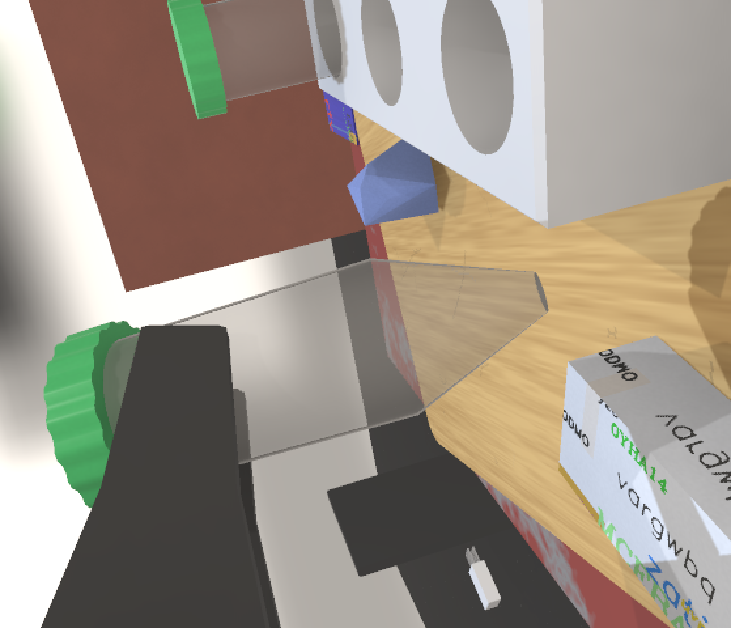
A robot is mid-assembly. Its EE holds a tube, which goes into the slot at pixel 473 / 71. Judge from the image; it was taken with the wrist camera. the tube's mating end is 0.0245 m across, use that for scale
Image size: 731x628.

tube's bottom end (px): (541, 292)
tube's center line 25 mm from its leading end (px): (376, 341)
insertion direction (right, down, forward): [0.96, -0.26, 0.12]
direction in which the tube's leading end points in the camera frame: [0.94, -0.29, -0.18]
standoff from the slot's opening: 2.6 mm
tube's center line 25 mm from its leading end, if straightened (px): (377, 338)
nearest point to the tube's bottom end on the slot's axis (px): (458, 75)
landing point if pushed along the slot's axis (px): (557, 287)
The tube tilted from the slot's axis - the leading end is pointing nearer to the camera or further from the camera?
nearer
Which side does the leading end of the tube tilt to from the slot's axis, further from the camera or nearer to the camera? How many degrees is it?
nearer, 17°
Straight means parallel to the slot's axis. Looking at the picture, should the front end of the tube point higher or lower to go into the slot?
lower
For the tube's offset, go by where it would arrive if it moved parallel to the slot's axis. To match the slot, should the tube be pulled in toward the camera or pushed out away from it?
Pushed out
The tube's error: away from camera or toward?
Toward the camera.
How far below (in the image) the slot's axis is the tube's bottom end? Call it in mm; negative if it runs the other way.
+34.3
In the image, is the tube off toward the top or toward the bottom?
Bottom
